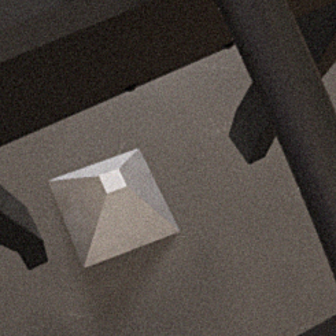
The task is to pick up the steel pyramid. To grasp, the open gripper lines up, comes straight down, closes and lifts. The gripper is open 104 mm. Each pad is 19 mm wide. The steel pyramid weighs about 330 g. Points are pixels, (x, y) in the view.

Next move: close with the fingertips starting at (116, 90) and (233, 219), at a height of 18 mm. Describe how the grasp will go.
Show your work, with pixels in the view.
Way in: clear.
Between the pads: nothing. They close 14 mm to the side of it.
Answer: The fingers miss it, and close on air.
